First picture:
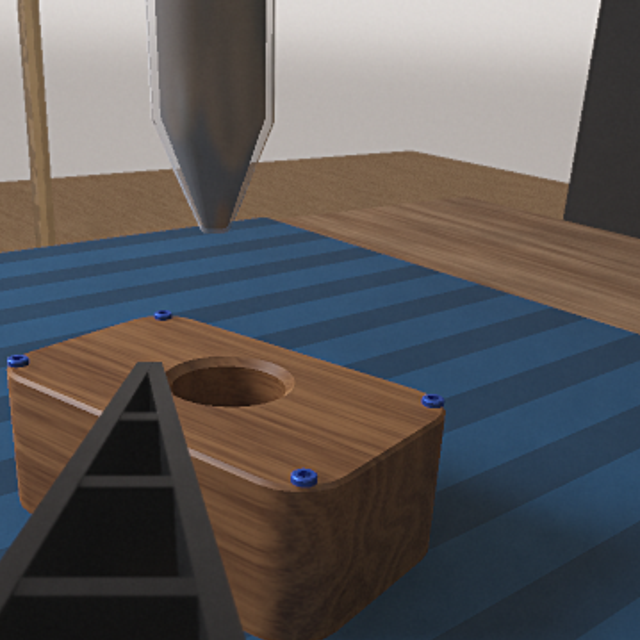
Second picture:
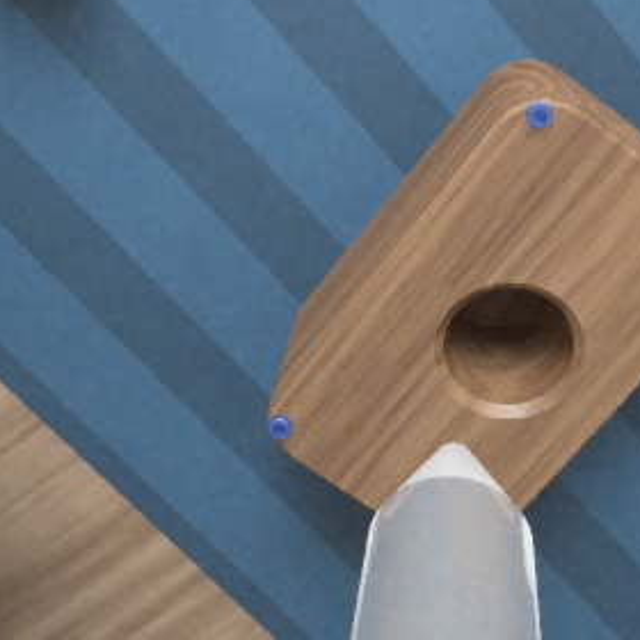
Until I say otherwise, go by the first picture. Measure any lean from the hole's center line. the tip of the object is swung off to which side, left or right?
right
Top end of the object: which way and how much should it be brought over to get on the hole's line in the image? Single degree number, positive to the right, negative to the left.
1.6°
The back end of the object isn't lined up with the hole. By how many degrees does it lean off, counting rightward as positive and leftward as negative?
-1.6°
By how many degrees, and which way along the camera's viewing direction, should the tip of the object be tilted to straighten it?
2.5° toward the camera
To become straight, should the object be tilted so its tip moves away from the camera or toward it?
It should be tilted so its tip moves toward the camera.
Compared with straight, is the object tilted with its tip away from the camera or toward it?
It's tilted with its tip away from the camera.
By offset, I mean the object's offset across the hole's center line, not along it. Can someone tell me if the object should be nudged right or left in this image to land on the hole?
It should be nudged right.
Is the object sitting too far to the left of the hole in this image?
Yes
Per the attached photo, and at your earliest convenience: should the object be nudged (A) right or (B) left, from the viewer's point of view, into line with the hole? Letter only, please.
A
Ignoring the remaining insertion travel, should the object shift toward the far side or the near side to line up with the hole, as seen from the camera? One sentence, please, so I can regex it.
It should shift toward the far side.
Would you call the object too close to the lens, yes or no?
Yes
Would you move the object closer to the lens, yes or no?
No
